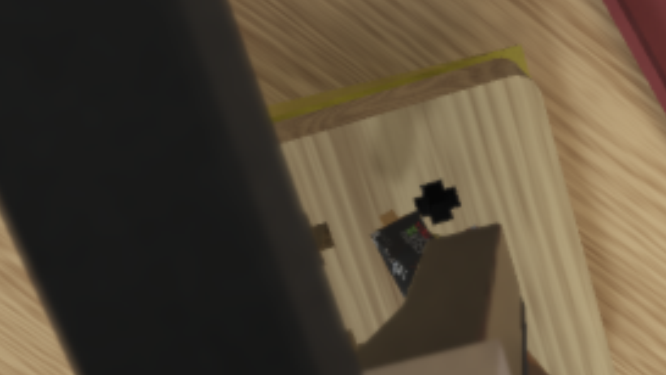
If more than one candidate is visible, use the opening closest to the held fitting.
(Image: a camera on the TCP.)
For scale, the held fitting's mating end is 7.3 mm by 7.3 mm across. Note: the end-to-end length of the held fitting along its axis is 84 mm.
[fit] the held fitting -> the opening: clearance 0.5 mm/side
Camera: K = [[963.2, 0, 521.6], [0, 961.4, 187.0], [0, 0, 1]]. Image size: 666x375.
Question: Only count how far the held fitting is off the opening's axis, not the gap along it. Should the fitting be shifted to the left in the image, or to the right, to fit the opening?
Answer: It should be shifted to the right.
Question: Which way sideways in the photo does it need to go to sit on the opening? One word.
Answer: right
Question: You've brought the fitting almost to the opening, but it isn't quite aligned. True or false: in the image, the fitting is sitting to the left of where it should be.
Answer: True
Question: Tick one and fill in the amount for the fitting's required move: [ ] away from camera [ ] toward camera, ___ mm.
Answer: Toward camera, 1 mm
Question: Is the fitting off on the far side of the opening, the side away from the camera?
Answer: Yes
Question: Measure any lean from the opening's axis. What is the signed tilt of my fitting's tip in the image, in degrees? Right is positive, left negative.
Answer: -10°
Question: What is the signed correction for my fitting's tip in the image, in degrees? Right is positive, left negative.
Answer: 10°
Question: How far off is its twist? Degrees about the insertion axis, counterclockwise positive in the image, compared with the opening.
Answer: +9
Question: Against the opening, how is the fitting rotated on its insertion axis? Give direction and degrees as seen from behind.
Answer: Anticlockwise 9°
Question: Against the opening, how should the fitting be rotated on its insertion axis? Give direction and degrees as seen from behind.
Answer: Clockwise 9°
